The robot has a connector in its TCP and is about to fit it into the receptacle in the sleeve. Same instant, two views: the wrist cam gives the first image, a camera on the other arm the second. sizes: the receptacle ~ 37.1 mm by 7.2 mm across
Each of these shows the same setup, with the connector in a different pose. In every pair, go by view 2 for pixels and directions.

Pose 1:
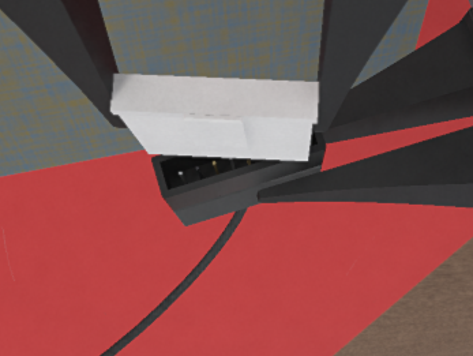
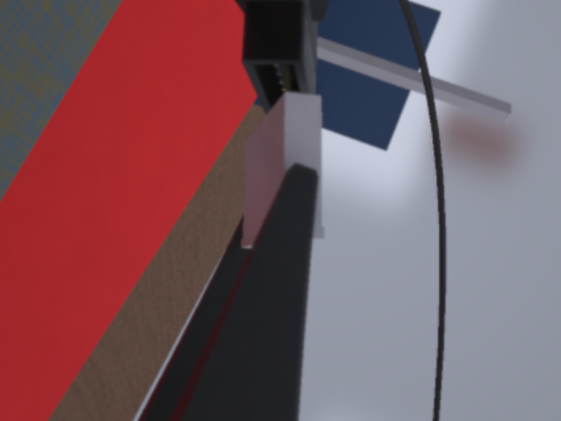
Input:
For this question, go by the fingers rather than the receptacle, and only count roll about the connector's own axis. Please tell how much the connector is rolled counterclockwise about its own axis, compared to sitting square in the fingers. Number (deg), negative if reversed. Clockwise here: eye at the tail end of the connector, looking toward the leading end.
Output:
-2
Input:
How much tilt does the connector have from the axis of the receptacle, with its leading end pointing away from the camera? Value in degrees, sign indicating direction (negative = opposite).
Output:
-1
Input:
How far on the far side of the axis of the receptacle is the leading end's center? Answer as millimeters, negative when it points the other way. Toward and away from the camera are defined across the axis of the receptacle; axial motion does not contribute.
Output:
2
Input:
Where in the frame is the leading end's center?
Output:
(278, 120)

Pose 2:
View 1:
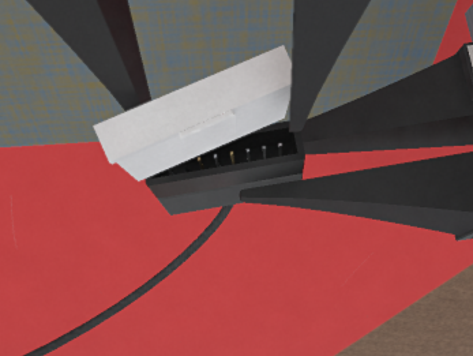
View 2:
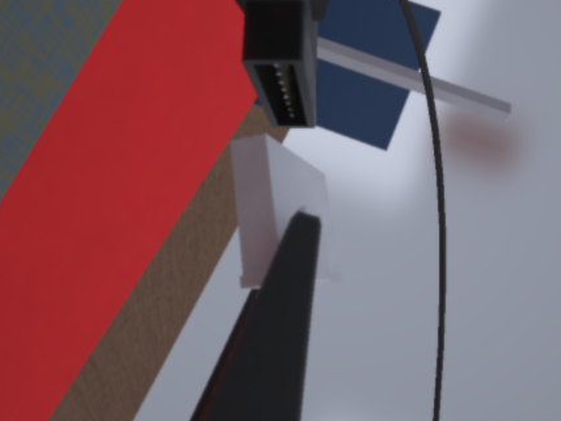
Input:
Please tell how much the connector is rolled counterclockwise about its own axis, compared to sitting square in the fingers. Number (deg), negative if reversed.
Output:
26
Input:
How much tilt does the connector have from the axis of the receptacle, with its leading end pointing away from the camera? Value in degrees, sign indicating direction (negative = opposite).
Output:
3
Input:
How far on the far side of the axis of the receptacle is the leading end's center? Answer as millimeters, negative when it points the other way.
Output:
3
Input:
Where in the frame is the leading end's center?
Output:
(284, 159)

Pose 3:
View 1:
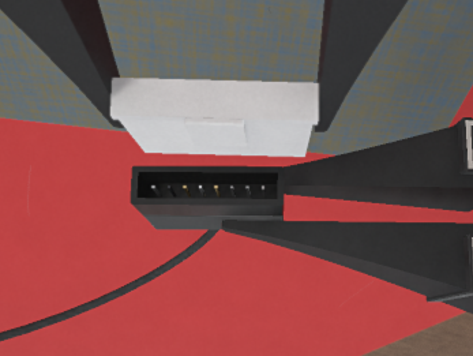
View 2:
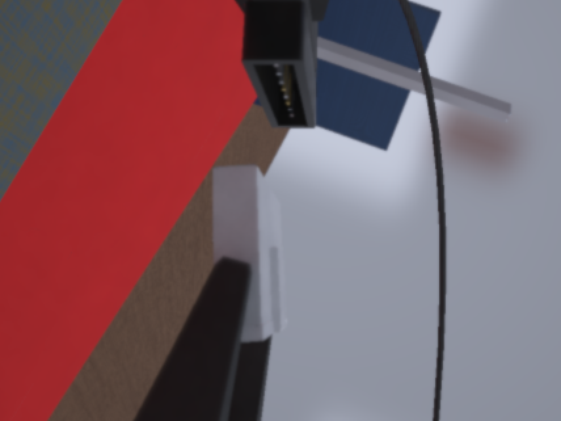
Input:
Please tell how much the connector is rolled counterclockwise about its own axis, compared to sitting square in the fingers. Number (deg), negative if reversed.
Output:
0
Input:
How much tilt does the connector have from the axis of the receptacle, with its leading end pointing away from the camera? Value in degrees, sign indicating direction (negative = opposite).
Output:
1
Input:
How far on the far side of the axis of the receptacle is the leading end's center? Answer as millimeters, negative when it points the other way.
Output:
-6
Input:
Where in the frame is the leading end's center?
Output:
(252, 187)
